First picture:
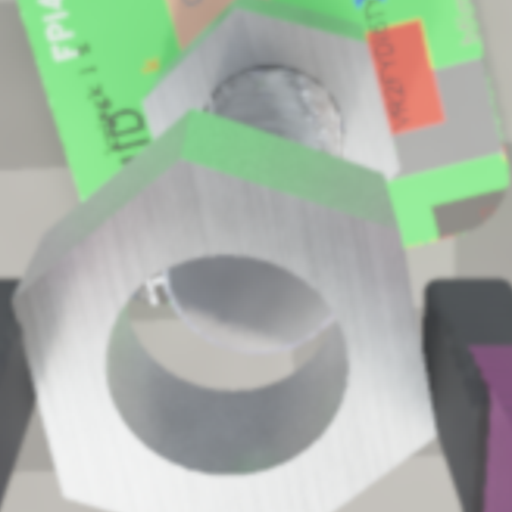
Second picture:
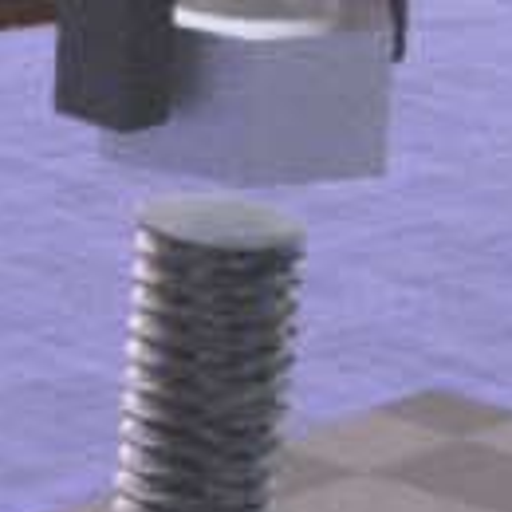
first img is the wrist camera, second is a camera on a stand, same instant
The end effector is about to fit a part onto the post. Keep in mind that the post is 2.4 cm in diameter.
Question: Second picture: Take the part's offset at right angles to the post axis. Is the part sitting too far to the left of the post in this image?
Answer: No
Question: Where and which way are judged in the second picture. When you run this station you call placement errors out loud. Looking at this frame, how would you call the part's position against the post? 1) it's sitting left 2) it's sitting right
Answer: 2
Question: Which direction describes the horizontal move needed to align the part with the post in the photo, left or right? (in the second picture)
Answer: Left
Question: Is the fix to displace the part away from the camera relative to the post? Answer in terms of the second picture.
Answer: No
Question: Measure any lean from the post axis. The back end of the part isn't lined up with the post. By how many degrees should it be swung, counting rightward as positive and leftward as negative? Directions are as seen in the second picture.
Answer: +2°
